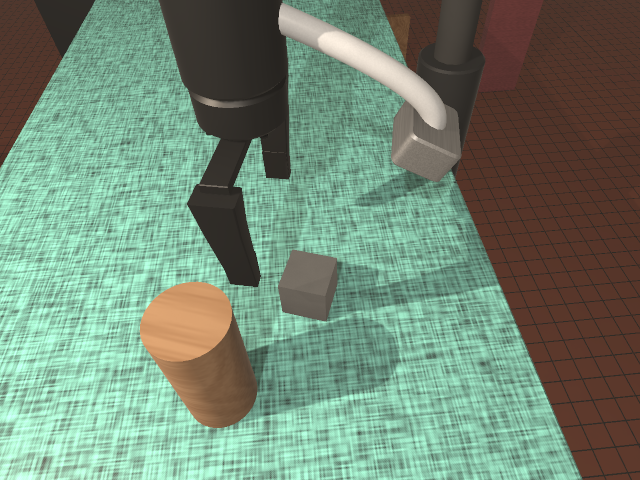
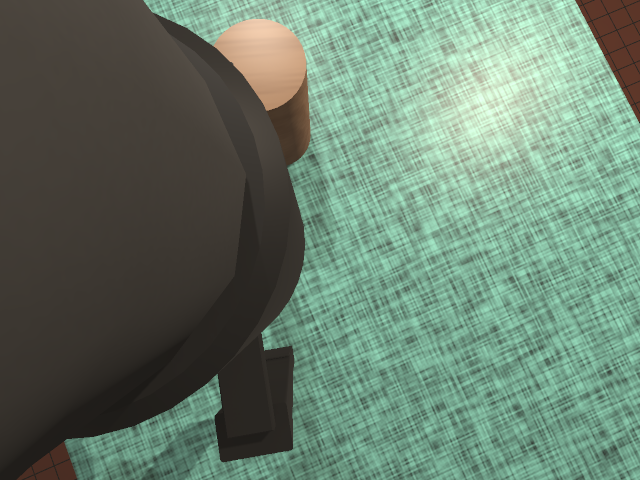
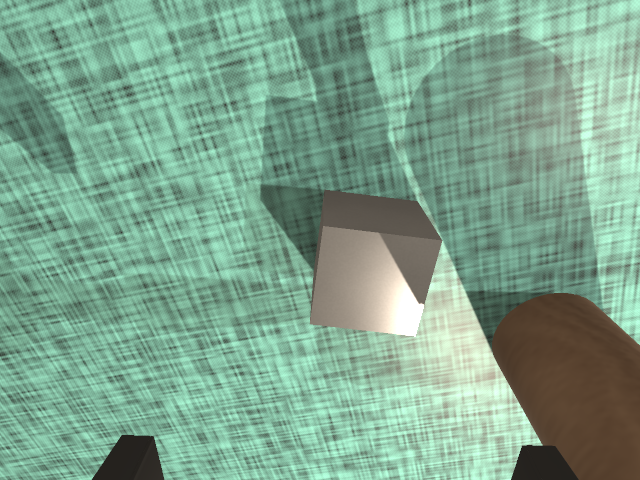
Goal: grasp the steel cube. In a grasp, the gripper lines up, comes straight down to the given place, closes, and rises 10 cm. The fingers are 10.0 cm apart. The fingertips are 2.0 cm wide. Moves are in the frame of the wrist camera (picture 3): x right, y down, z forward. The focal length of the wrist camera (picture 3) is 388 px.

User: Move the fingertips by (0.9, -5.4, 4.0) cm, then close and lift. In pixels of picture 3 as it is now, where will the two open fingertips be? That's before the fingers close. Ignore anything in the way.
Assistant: (226, 263) and (486, 267)

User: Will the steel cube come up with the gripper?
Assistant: Yes

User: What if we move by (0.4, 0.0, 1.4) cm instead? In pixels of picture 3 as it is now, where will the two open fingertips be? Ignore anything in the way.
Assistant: (192, 434) and (505, 442)

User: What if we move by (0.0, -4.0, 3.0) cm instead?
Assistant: (193, 303) and (472, 308)
